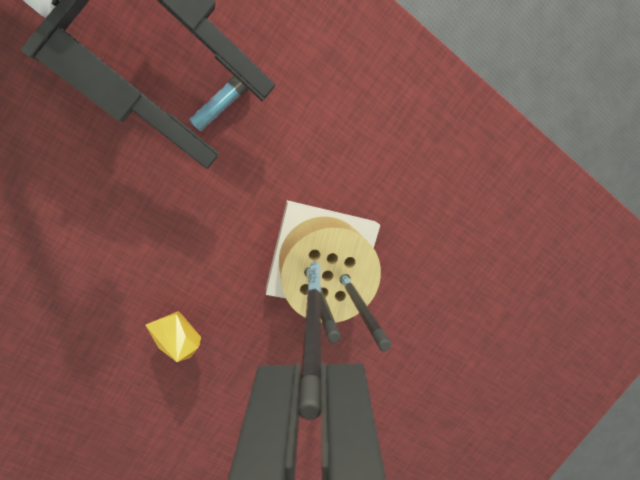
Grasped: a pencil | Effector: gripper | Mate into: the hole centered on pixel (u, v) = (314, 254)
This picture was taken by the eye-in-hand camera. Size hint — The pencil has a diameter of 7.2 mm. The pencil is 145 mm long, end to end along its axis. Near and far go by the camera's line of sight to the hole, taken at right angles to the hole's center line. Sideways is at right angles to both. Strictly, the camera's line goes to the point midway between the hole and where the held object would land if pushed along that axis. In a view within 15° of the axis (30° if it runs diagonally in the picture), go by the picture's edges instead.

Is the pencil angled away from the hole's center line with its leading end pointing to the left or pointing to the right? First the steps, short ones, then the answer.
Leading end at (315, 260)
50 mm back along its center line: (314, 289)
If it were straight, that would be at (327, 288)
The difference has a component of 13.0 px to the left
At about 1.87 px/mm, that's 13.0 / 1.87 = 7.0 mm
Its tail end leans asin(7.0 / 50) = 8° that way, so its leading end points to the right
=> Right
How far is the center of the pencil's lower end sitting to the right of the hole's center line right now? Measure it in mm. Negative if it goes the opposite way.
-1.2
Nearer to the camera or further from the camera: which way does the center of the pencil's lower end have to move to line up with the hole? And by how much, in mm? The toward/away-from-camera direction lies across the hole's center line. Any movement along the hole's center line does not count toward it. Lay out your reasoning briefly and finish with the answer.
Leading end at (315, 260), hole at (314, 254)
Gap along the axis ≈ 42.6 mm
Pushed straight in, it lands at (307, 243)
Its miss has a component of 13.3 px nearer to the camera
Scale that way ≈ 1.24 px/mm
Offset = 13.3 / 1.24 = 10.7 mm
=> 10.7 mm further
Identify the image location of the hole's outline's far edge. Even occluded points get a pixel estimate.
(316, 260)
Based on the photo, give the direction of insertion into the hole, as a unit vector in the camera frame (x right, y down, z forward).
[-0.15, -0.25, 0.96]
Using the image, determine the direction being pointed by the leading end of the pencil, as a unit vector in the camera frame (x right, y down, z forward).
[0.00, -0.26, 0.97]
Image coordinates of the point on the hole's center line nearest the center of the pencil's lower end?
(323, 273)
